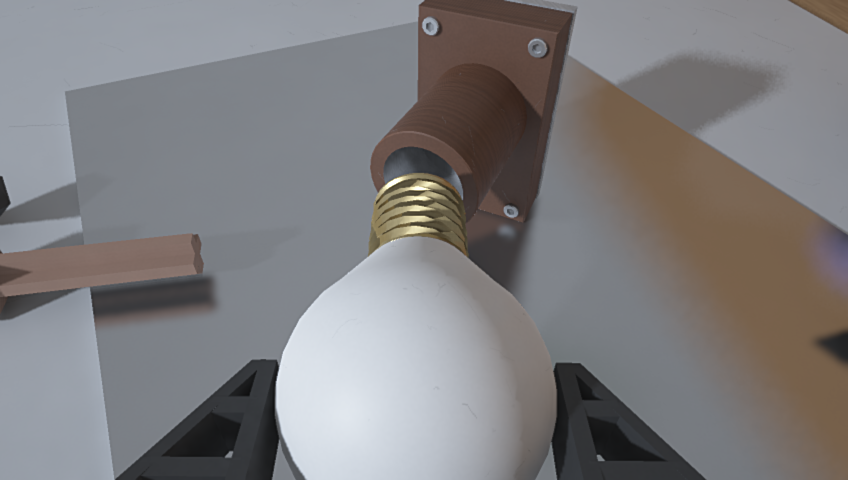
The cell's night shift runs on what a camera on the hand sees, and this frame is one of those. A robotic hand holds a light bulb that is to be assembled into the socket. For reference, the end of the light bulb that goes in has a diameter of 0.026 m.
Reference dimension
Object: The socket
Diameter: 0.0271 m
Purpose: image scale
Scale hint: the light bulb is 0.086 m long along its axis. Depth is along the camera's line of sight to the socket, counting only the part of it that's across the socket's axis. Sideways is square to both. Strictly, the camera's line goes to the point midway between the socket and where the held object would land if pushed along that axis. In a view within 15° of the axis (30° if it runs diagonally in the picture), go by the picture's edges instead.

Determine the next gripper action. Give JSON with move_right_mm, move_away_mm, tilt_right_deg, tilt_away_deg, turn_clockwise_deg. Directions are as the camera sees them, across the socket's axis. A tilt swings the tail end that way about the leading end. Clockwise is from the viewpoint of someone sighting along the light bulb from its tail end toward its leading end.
{"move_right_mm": -3.2, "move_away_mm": 7.0, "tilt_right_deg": -22, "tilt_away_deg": 12, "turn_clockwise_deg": 0}
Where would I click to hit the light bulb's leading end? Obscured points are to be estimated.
[418, 207]
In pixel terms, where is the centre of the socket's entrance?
[422, 185]
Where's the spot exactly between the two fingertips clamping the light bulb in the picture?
[416, 379]
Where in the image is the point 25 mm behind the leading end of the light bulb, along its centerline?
[417, 272]
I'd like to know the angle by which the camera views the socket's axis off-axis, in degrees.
44
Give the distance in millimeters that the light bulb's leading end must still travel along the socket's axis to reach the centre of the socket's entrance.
15.2 mm
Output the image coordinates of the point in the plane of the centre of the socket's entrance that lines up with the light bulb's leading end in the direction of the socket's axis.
[440, 177]
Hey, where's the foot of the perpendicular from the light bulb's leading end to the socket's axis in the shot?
[399, 214]
